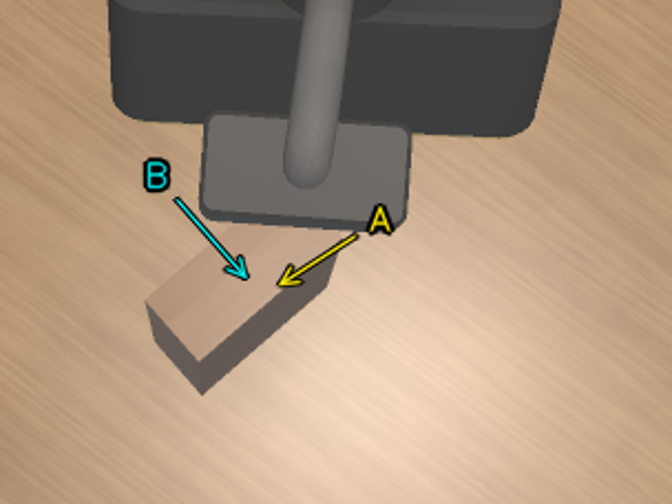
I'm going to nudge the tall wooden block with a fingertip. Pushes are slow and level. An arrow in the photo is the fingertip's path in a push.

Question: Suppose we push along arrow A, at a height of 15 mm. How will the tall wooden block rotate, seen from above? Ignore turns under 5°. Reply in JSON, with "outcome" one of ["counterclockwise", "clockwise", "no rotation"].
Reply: {"outcome": "no rotation"}
